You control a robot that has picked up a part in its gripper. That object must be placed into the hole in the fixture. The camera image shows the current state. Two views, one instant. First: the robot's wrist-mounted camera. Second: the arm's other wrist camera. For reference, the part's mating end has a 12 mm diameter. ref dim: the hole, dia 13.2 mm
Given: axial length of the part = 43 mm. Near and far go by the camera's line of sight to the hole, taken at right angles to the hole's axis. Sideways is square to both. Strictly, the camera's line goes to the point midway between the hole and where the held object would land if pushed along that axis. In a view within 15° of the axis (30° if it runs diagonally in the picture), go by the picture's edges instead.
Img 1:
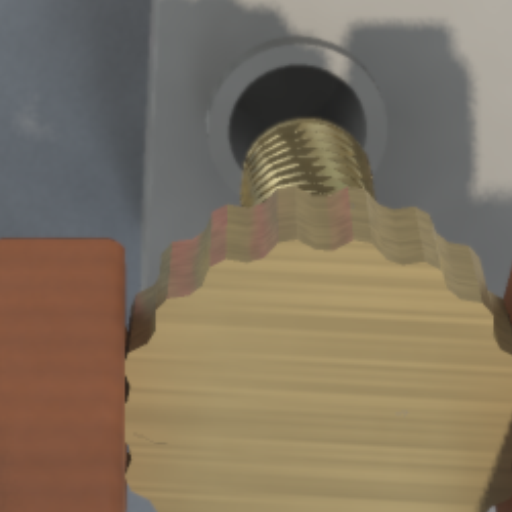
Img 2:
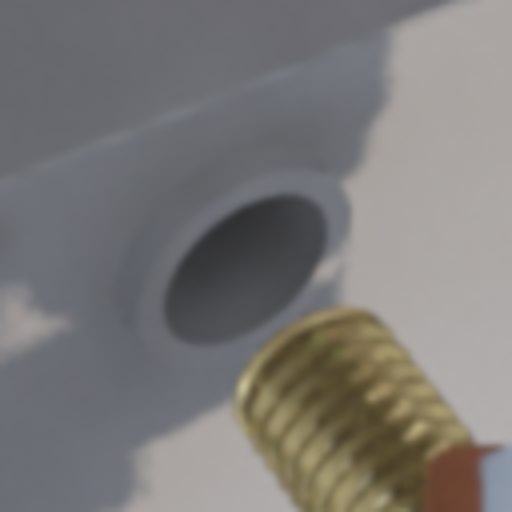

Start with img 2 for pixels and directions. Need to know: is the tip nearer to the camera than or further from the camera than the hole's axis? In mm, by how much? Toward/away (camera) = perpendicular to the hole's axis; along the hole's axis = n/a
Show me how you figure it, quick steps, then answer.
Img 2: tip at (309, 371), hole at (247, 271)
Img 1: tip at (306, 176), hole at (297, 131)
Let g be the gap along the axis, d the offset away from img 2's camera, and s the offset to the right in img 2
s ≈ -1.1 mm
In img 2 it looks 7.6 mm out along the axis: 0.83 g + 0.56 d = 7.6
In img 1 it looks -0.3 mm across the axis (right is positive): 0.98 d - 0.19 s = -0.3
Solving: g = 9.5 mm, d = -0.5 mm
So: nearer, 0.5 mm
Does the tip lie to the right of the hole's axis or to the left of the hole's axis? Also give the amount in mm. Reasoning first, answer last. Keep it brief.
Tip at (309, 371), hole at (247, 271)
Gap along the axis ≈ 9.5 mm
Pushed straight in, it lands at (231, 279)
Its miss has a component of 16.9 px to the left
Scale that way ≈ 14.85 px/mm
Offset = 16.9 / 14.85 = 1.1 mm
So: left, 1.1 mm
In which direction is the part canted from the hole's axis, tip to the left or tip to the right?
right
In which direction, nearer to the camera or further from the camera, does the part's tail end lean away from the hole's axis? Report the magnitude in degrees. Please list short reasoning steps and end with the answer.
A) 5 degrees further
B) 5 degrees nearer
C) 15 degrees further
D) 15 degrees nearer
If it were straight, the part would be seen about 59° from end-on
It's seen about 54° from end-on
Its tail end leans 59 - 54 = 5° nearer to the camera, so its tip points further from the camera
So: B
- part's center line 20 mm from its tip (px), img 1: (312, 276)
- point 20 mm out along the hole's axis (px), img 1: (315, 202)
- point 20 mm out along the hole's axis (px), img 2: (416, 470)
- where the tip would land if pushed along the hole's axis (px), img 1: (297, 143)
